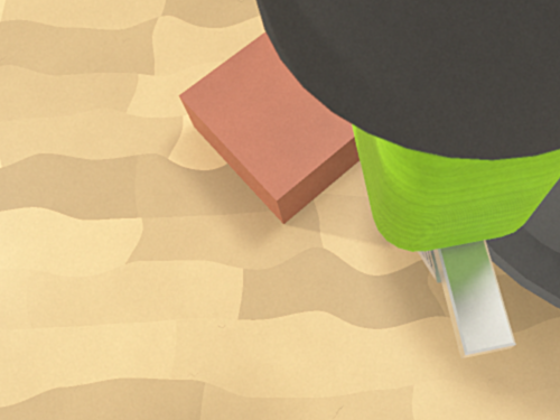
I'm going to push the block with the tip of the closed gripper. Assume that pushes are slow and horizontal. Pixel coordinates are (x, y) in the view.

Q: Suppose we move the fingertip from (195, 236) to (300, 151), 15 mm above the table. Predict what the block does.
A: It slides, and turns counterclockwise by about 20° (seen from above).
